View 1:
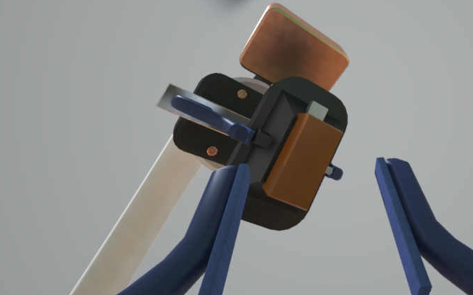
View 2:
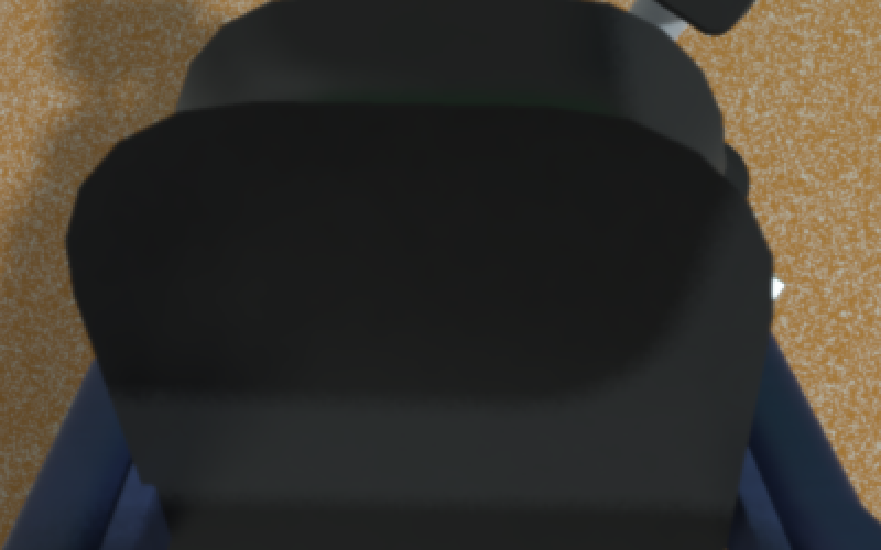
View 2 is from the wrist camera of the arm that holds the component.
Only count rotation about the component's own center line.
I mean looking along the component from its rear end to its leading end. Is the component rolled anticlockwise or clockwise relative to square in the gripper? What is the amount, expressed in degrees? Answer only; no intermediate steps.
2° anticlockwise
